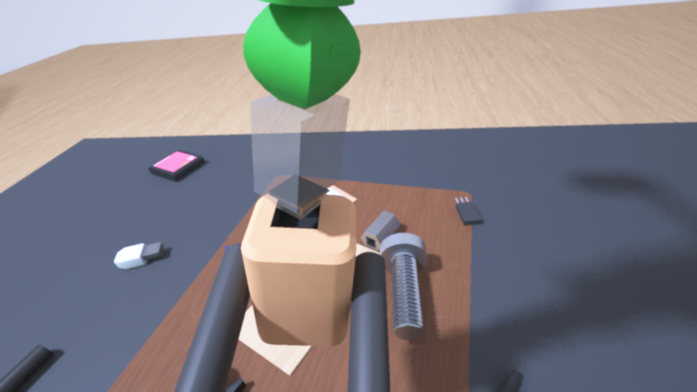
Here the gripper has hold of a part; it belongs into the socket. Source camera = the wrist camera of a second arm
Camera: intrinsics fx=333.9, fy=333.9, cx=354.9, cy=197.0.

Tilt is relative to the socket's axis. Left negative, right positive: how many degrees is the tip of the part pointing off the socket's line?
-4°
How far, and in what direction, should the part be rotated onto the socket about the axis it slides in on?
31 degrees counterclockwise
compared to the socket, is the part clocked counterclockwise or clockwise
clockwise
